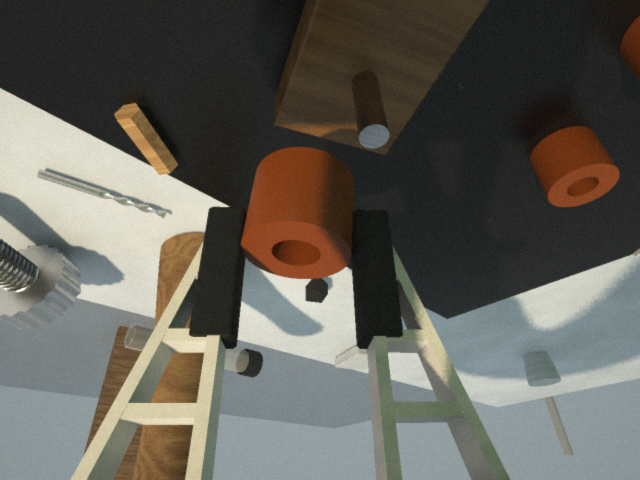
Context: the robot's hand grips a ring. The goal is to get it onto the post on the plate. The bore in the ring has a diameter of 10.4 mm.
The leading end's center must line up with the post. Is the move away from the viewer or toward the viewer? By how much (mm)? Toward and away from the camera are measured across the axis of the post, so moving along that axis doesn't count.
toward, 2.0 mm

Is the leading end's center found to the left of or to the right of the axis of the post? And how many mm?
left, 17.7 mm

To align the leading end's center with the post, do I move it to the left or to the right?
right

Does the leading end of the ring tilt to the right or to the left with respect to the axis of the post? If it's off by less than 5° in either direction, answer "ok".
right

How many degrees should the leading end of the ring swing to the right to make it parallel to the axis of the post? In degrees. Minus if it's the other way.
-6
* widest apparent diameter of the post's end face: 31 px
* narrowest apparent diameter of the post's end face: 23 px
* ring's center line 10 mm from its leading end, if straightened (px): (305, 215)
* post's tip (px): (374, 136)
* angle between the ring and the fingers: 5°
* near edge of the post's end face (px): (374, 124)
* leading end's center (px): (304, 182)
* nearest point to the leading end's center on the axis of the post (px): (379, 168)
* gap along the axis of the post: 10.8 mm
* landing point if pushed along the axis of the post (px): (304, 151)
